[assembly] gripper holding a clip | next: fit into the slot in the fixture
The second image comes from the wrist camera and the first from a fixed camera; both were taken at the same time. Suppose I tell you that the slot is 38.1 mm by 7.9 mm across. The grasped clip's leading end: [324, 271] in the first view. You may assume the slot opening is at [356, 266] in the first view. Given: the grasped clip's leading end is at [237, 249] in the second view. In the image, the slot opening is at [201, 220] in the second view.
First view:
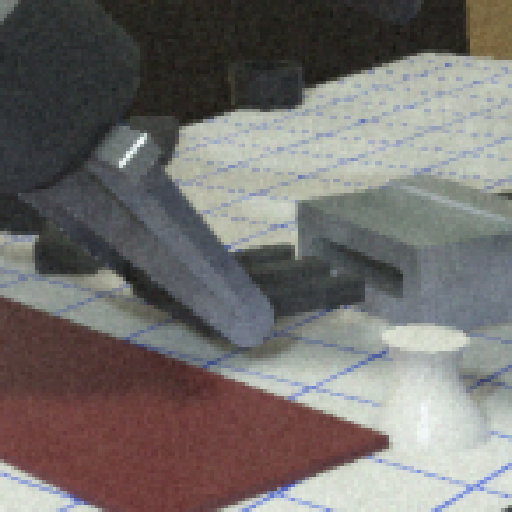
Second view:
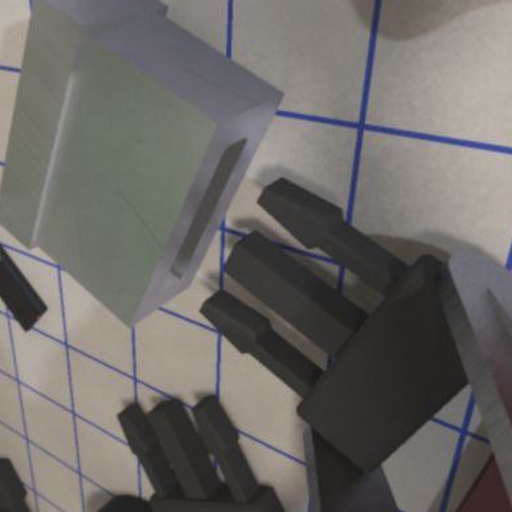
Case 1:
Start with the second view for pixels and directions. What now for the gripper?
It's lined up and straight, so slide it straight in.
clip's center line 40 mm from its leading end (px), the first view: [183, 296]
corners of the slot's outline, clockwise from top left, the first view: [312, 233], [402, 269], [404, 301], [313, 262]
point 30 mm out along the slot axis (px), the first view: [252, 284]
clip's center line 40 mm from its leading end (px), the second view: [419, 389]
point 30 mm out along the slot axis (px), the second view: [326, 317]
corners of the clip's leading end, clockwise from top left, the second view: [263, 187], [283, 175], [216, 298], [197, 312]
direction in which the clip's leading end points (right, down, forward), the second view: [-0.71, -0.61, 0.35]
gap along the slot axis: 9.3 mm
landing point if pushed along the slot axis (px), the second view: [201, 220]
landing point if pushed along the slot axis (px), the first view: [356, 266]
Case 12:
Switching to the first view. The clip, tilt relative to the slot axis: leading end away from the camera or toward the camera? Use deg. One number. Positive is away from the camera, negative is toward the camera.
0
